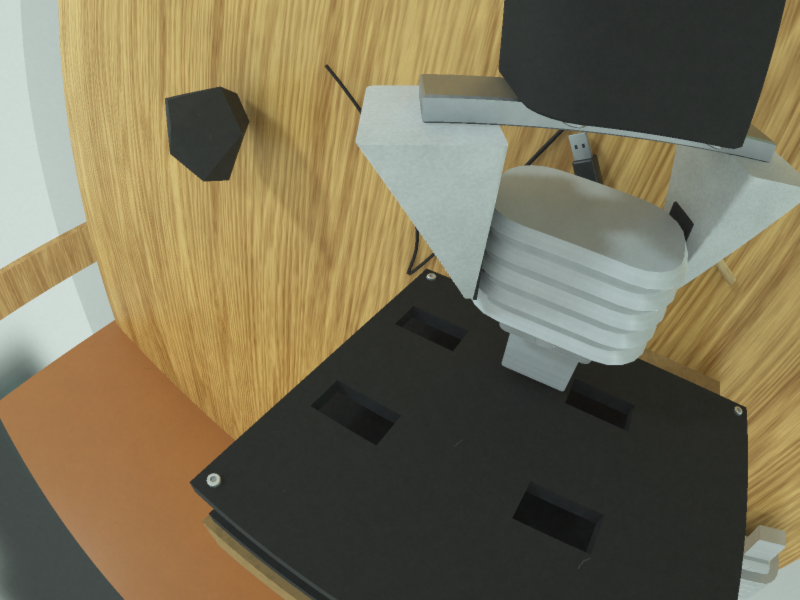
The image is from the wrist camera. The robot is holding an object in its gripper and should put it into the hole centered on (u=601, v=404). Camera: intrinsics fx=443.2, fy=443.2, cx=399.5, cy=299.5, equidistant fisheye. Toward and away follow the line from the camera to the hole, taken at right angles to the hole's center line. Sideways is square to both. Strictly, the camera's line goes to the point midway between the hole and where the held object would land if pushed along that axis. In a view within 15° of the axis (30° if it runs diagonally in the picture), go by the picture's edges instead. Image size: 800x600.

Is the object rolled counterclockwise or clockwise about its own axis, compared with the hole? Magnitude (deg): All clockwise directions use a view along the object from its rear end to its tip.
1° counterclockwise
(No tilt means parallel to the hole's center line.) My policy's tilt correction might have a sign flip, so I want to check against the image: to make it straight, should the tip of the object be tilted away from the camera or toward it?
The tip should be tilted toward the camera.
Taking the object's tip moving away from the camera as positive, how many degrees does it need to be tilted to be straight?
-9°
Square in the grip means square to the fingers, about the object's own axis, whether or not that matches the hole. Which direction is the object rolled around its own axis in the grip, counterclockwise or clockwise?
Clockwise
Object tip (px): (537,366)
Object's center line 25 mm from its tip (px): (555,319)
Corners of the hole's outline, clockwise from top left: (574,378), (634,404), (628,431), (564,403)
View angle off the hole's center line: 47°
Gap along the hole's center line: 5 mm
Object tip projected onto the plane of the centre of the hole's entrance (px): (533,376)
